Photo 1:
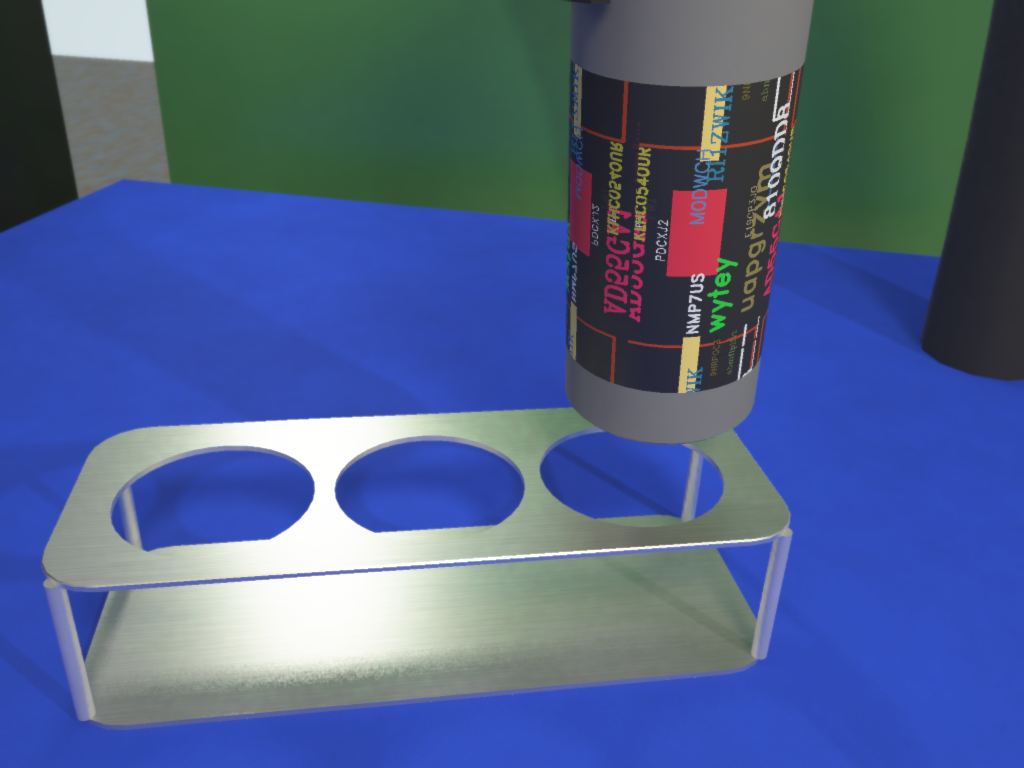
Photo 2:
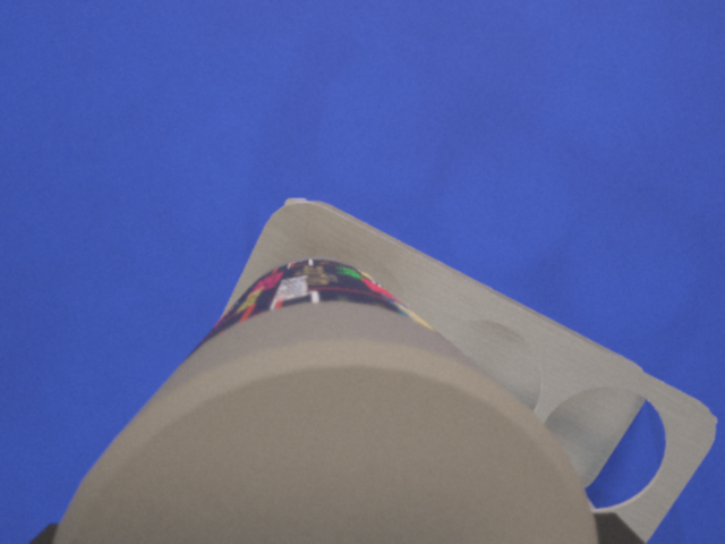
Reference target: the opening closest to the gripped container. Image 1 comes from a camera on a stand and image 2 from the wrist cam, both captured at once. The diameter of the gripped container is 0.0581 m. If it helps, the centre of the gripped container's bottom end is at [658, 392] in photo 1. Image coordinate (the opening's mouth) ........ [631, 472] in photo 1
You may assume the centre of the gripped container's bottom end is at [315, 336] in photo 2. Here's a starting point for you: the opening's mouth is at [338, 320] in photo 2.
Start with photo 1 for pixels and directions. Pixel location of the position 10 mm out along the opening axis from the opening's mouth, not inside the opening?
[633, 445]
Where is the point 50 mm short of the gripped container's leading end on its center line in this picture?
[670, 245]
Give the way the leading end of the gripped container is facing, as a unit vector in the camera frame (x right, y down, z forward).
[0.02, 0.84, 0.54]
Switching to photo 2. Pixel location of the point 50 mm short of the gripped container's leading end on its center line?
[319, 381]
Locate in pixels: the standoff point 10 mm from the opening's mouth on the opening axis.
[337, 326]
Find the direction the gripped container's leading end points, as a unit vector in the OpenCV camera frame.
[-0.12, -0.12, 0.99]
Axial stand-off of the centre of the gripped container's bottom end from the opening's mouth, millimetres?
27 mm
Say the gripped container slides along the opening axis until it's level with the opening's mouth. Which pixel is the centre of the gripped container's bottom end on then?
[320, 318]
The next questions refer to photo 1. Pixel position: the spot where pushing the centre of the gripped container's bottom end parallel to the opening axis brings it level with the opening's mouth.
[649, 466]
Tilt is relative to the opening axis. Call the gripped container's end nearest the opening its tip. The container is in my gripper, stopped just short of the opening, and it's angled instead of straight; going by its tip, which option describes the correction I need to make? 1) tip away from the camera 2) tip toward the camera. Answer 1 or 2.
2
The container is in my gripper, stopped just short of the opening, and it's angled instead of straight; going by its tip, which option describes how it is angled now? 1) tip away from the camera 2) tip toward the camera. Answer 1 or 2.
1
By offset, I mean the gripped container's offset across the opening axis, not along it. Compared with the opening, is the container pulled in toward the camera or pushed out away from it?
Pushed out
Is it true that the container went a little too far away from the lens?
Yes
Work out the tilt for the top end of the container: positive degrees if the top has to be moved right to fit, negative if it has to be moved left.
+1.9°
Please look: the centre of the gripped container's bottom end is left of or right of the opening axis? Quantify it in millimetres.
Right, 6 mm
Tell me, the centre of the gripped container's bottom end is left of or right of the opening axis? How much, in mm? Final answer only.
Right, 6 mm
